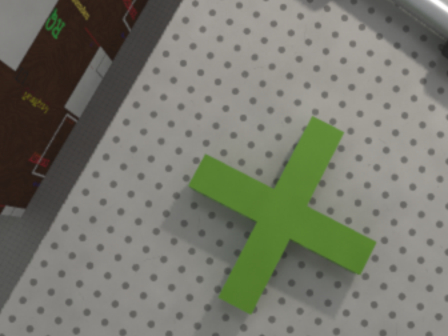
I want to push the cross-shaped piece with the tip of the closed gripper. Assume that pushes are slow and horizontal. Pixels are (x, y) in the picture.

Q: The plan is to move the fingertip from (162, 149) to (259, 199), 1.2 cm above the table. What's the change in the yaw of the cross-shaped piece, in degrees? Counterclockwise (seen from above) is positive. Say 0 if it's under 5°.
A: 0
